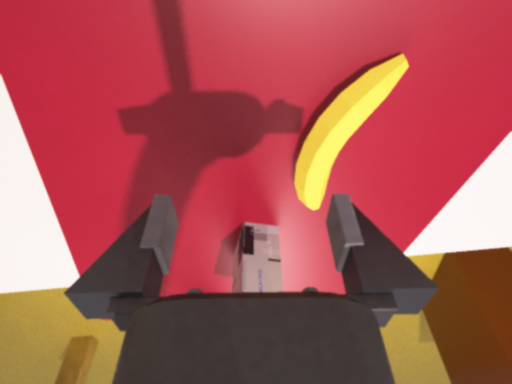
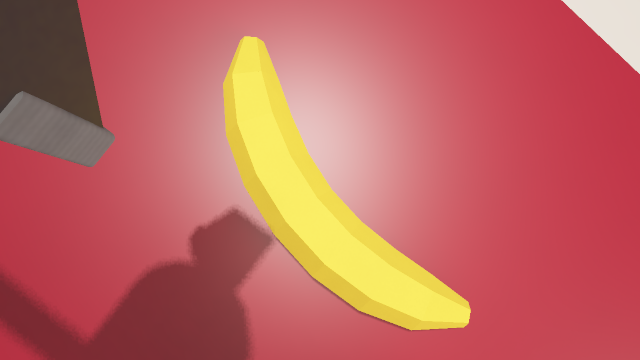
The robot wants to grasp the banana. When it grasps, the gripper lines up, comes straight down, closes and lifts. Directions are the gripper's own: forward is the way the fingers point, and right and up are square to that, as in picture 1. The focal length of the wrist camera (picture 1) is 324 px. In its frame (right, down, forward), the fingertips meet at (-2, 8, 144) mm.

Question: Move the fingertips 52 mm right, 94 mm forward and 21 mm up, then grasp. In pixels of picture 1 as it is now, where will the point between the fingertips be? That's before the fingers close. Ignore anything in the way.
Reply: (336, 68)

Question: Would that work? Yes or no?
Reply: No

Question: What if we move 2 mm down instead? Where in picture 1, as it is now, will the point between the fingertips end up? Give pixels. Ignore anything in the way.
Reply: (252, 212)

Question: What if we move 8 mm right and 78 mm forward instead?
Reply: (263, 113)

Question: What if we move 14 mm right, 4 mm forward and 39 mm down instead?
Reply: (277, 251)

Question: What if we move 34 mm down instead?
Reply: (252, 252)

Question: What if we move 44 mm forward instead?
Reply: (251, 148)

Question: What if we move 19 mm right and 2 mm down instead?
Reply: (294, 211)

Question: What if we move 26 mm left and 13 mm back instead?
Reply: (188, 234)

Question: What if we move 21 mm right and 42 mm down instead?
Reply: (291, 261)
